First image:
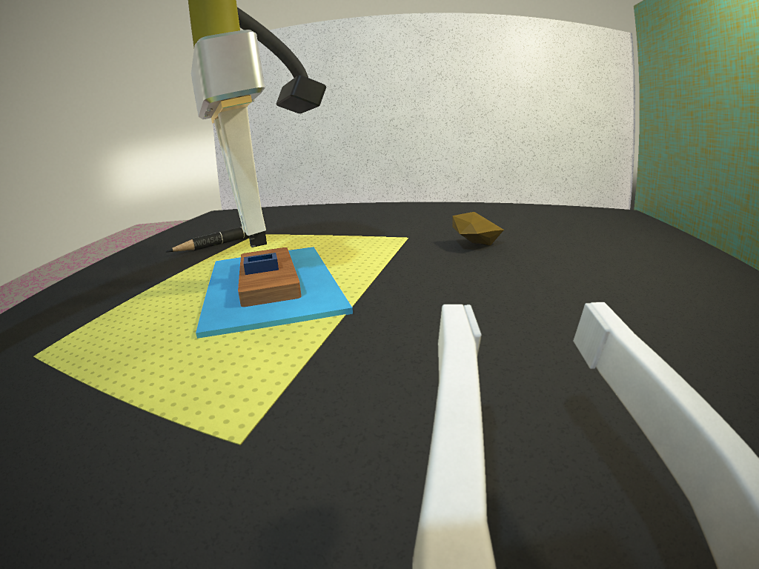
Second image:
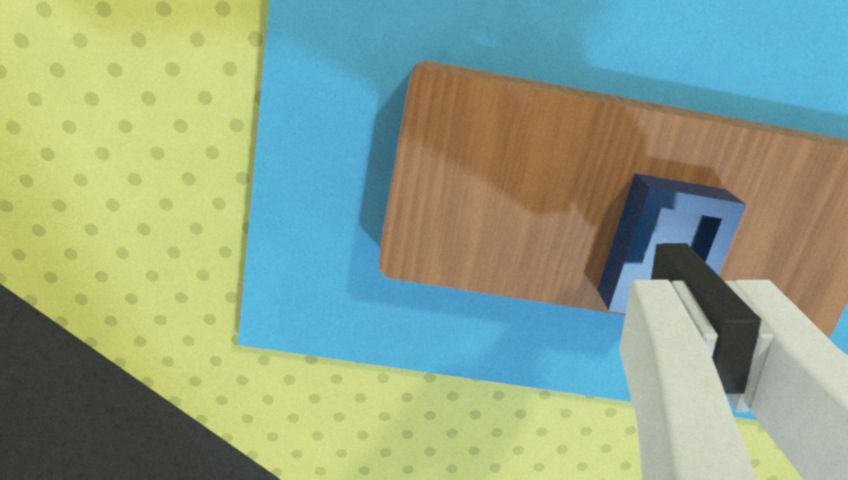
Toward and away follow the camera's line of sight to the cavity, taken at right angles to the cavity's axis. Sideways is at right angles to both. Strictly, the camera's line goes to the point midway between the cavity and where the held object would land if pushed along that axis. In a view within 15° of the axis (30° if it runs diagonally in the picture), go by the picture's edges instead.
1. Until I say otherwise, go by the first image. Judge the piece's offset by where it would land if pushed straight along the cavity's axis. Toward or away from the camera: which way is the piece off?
Away from the camera

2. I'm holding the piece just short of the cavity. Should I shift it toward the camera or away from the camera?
I should shift it toward the camera.

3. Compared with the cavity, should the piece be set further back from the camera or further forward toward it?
Further forward
